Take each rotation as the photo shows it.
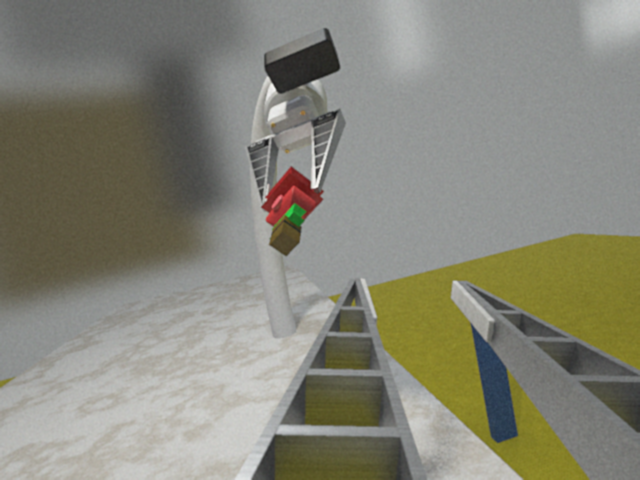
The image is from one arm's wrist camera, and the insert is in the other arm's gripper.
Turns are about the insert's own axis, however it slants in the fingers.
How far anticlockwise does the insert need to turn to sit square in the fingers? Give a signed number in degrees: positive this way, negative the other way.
-28.0
